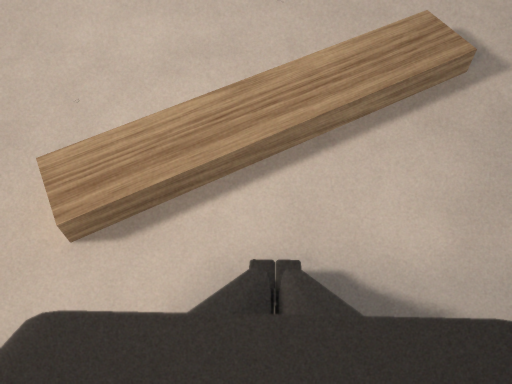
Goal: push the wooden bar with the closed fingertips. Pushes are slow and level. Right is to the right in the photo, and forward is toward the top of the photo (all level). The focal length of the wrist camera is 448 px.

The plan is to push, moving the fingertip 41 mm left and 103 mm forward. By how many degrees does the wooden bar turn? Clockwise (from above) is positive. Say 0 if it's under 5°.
40
